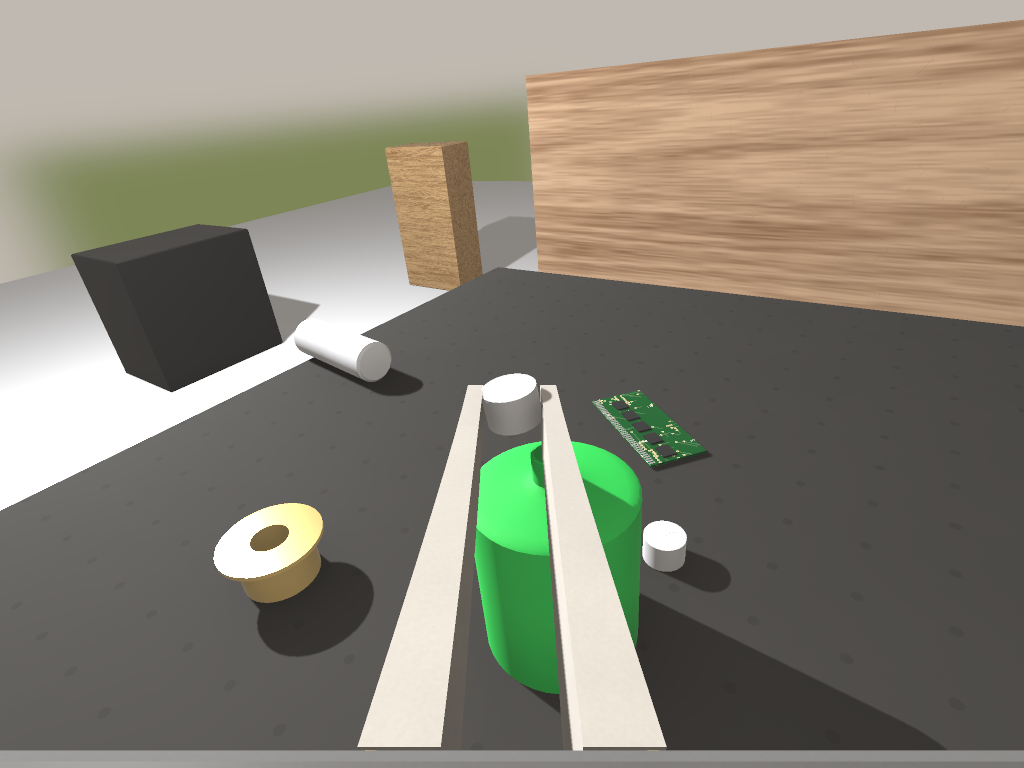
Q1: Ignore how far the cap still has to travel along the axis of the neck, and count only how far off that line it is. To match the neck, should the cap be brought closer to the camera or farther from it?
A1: Closer

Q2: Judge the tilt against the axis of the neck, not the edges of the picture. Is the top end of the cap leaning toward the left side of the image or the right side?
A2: Left side

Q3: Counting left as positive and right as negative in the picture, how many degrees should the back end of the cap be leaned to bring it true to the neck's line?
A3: -6°

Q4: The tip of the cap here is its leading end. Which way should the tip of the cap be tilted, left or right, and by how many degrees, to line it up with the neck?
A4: Left, 6 degrees

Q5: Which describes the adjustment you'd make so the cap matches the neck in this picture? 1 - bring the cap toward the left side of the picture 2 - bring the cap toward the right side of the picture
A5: 2

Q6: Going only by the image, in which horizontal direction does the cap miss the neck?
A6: Leftward
